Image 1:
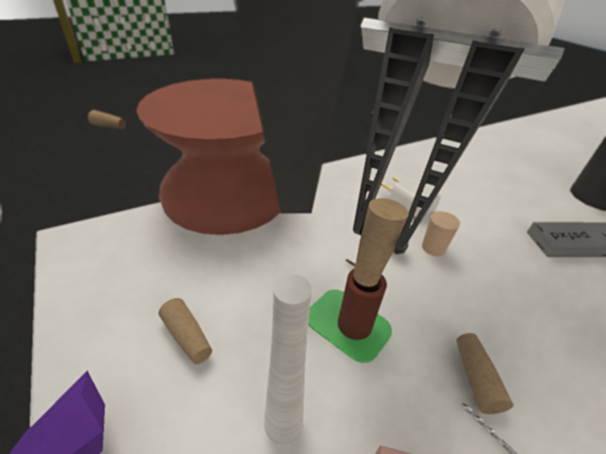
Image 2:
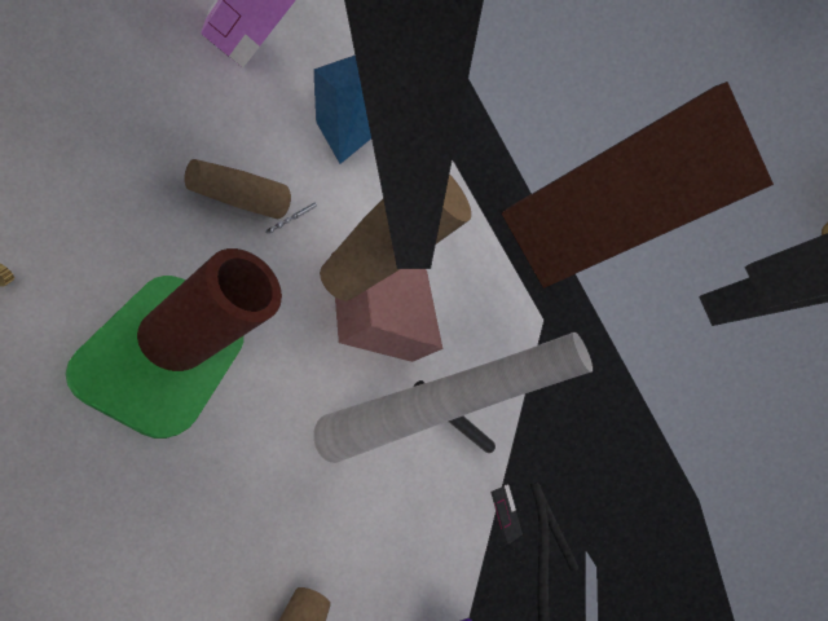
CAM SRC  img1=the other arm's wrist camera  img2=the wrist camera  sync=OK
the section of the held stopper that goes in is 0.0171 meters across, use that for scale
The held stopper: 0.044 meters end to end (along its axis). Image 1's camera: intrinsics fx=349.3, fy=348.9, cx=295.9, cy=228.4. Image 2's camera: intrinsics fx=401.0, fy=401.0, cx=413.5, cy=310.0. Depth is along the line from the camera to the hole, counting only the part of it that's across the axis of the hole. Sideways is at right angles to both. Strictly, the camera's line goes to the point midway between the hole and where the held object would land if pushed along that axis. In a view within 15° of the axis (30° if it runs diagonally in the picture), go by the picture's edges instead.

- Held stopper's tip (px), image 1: (365, 277)
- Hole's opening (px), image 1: (367, 281)
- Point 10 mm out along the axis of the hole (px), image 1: (370, 270)
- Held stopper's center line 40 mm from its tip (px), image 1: (386, 215)
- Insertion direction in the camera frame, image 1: [-0.05, 0.75, 0.66]
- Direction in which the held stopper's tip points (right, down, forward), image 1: [-0.12, 0.80, 0.59]
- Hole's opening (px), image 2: (246, 284)
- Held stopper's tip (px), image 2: (338, 281)
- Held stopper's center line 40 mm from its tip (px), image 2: (435, 199)
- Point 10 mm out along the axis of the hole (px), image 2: (265, 269)
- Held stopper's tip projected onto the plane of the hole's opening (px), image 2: (294, 309)
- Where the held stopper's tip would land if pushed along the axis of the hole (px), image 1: (358, 302)
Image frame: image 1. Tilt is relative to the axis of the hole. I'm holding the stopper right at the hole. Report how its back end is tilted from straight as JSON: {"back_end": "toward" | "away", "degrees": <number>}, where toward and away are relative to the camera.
{"back_end": "away", "degrees": 5.6}
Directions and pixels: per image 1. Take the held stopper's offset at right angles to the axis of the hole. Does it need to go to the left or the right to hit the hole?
right
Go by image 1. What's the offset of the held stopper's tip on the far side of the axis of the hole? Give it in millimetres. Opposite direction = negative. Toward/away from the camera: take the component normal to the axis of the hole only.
-17.2
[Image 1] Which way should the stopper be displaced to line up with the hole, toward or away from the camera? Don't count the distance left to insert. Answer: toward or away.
away
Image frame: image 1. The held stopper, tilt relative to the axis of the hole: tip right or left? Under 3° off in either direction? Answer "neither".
neither
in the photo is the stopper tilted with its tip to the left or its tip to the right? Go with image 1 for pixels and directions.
left
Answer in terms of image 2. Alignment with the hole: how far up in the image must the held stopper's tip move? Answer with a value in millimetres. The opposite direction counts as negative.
14.5
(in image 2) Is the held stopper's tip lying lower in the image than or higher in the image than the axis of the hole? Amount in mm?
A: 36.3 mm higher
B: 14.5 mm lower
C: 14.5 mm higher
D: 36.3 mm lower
B
